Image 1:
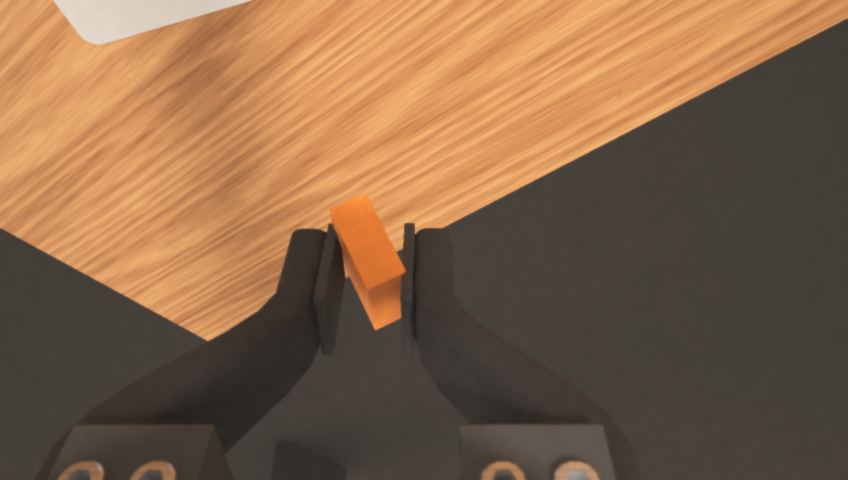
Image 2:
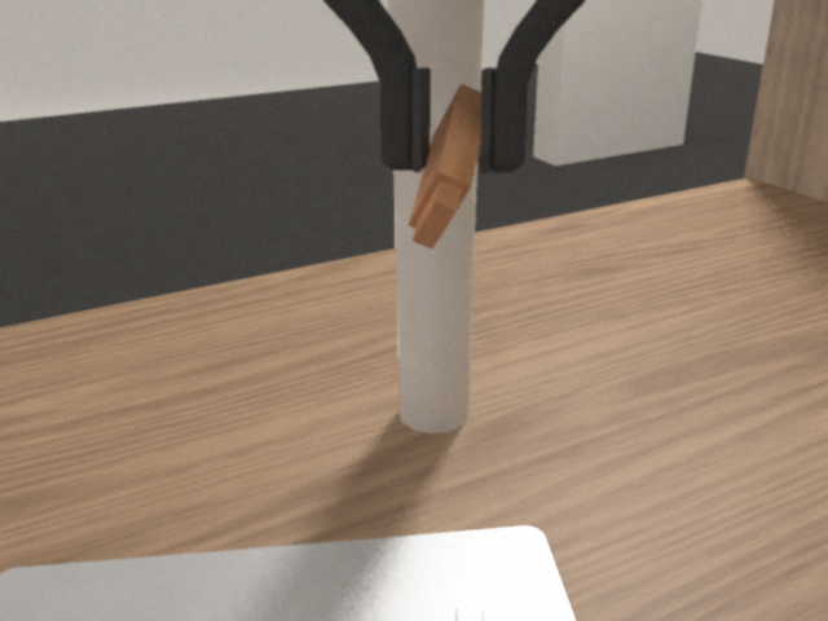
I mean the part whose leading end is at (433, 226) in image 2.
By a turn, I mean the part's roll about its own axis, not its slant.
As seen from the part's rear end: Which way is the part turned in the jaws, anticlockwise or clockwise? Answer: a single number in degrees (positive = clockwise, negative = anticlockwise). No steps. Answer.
-26
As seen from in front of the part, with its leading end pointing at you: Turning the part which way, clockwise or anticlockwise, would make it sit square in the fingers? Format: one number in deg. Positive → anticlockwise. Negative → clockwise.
26
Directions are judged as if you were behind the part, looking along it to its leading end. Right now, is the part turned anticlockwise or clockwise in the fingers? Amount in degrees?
Anticlockwise, 26°
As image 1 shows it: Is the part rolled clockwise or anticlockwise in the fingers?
Anticlockwise
